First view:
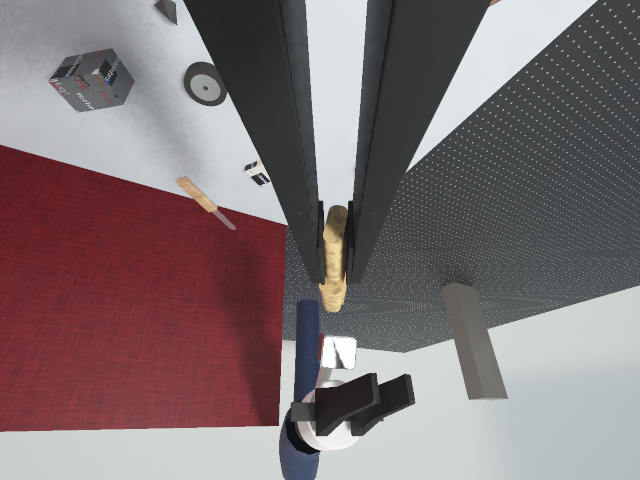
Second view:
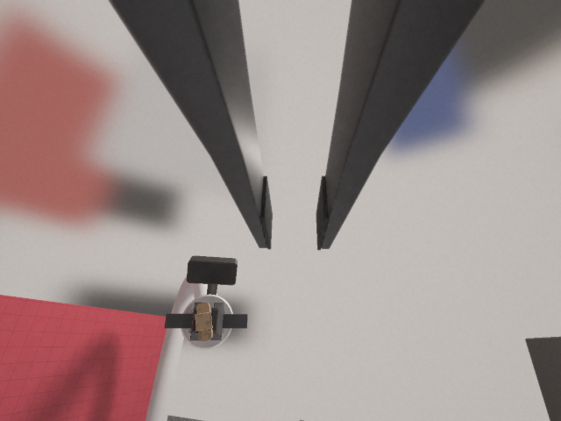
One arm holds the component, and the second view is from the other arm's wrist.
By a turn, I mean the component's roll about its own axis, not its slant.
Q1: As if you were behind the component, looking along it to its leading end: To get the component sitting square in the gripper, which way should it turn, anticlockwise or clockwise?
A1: Anticlockwise
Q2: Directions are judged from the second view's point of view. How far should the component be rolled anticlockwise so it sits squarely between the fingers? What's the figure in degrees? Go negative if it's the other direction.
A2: -10.6
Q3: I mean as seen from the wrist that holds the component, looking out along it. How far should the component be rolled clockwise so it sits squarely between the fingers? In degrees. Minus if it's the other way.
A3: -10.6
